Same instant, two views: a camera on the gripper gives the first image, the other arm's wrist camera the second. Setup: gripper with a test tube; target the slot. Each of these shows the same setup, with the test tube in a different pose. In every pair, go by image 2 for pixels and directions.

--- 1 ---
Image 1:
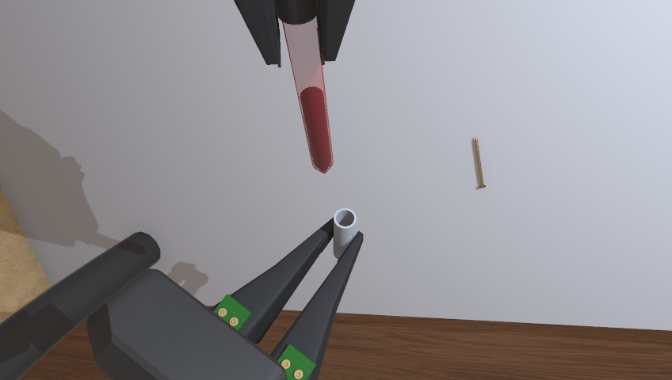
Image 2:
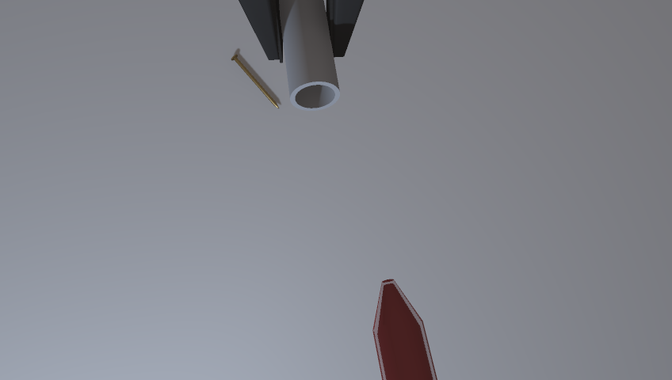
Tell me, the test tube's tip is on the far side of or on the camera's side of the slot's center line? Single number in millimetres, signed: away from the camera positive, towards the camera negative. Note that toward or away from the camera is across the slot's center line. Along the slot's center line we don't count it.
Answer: -6
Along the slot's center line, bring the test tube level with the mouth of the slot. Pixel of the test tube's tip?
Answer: (349, 75)

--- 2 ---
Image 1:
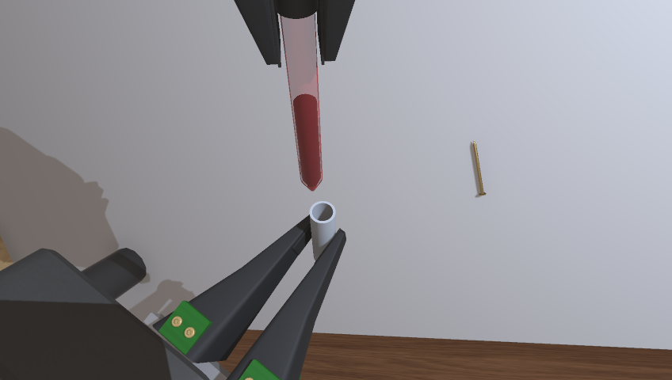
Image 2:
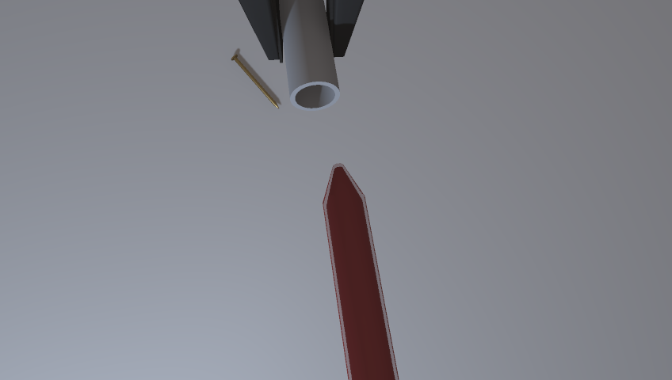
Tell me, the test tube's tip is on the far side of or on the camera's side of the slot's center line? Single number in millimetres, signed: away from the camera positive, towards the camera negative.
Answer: -3
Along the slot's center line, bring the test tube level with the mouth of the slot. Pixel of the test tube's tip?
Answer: (325, 88)

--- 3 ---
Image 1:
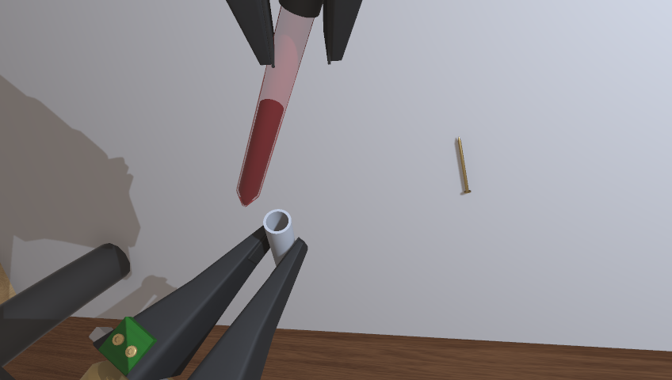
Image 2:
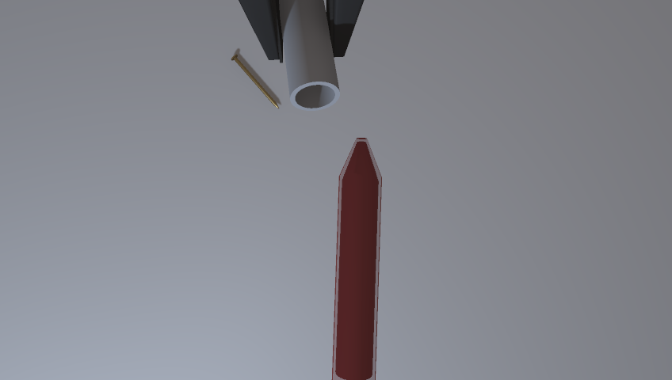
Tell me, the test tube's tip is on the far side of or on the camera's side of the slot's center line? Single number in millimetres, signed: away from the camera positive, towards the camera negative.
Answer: -7
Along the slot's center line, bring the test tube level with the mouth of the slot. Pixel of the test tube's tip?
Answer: (349, 74)

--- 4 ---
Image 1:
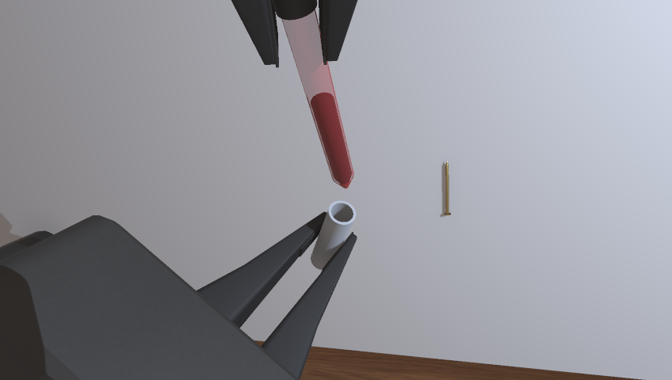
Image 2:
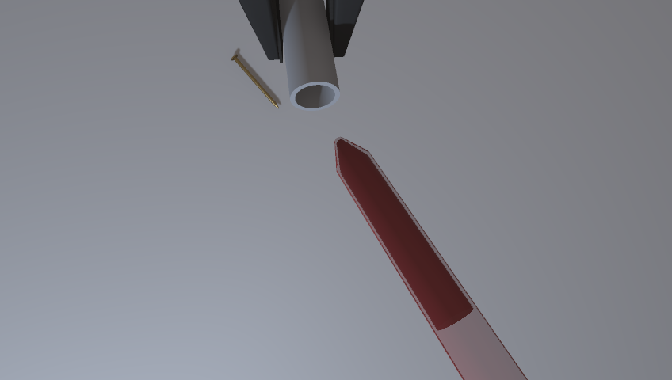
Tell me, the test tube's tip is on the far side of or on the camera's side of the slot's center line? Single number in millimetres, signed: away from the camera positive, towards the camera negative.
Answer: 6
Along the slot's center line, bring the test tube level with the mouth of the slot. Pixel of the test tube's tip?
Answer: (333, 106)

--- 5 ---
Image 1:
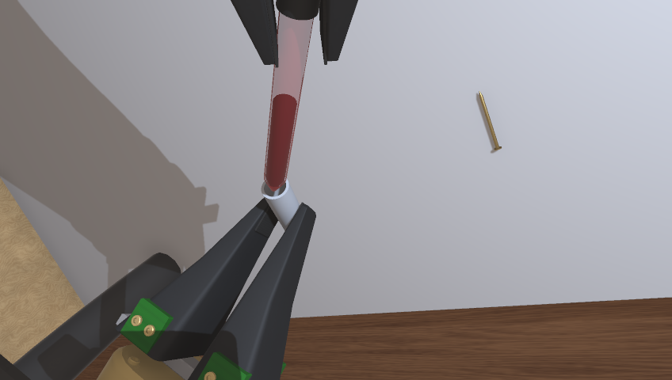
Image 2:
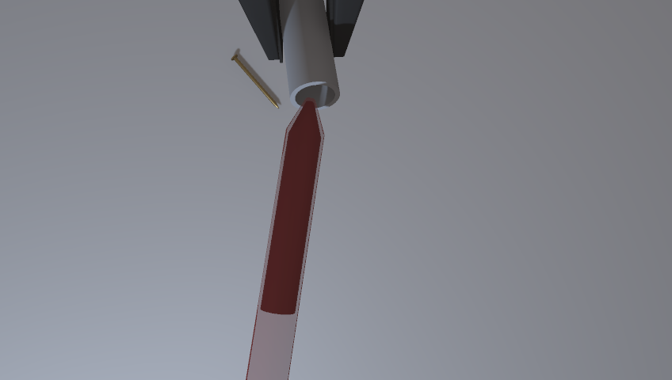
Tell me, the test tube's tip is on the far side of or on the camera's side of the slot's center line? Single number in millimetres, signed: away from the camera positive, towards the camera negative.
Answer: -2
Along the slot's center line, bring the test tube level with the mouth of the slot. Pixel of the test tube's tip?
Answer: (309, 93)

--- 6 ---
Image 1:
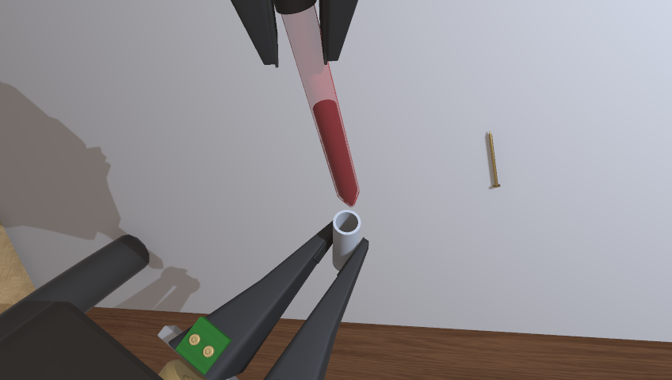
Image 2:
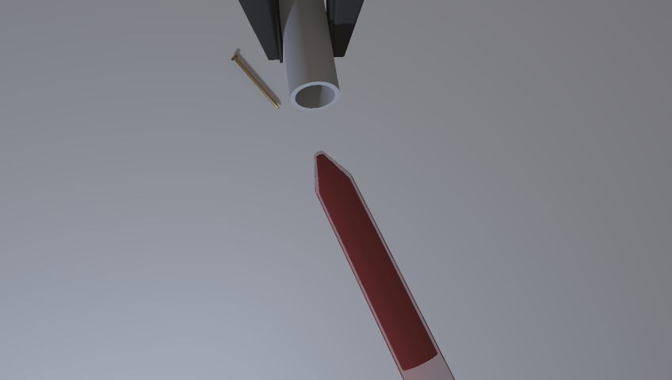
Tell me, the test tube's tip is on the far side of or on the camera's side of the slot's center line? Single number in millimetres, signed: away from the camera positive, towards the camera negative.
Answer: 1
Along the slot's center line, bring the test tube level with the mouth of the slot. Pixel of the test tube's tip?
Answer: (311, 99)
